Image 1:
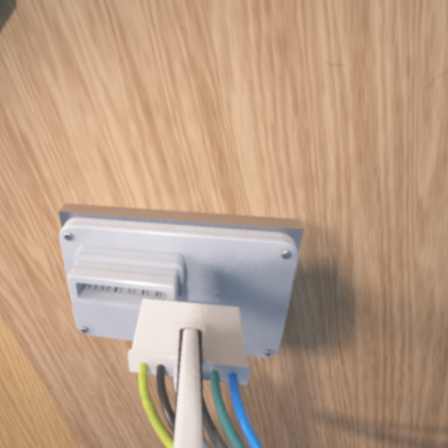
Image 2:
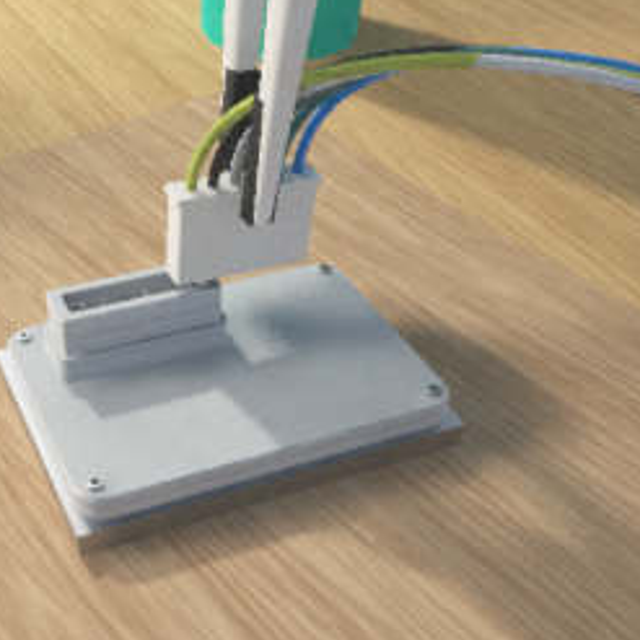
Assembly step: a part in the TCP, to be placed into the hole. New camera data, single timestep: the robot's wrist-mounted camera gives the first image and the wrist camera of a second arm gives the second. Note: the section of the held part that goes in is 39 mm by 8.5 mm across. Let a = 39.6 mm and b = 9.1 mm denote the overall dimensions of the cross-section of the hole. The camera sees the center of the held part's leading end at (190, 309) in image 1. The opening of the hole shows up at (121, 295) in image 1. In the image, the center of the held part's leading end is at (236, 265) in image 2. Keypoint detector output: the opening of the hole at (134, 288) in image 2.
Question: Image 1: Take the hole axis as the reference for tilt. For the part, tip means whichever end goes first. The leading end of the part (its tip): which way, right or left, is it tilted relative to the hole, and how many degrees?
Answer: Left, 2°
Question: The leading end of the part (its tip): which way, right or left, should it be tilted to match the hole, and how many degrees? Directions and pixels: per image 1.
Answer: Right, 2°
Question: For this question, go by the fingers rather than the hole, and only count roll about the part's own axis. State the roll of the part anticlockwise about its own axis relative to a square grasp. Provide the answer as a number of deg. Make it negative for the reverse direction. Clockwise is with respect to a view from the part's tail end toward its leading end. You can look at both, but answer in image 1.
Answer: 0
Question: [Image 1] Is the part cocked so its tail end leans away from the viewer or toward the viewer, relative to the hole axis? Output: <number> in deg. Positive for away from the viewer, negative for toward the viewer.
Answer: 0
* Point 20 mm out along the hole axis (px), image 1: (106, 338)
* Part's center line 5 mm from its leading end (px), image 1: (189, 320)
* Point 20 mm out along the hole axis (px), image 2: (132, 219)
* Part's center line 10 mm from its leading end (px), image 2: (240, 232)
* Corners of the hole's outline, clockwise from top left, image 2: (59, 294), (195, 265), (208, 282), (69, 313)
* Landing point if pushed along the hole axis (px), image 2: (236, 271)
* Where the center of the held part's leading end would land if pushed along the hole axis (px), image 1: (190, 306)
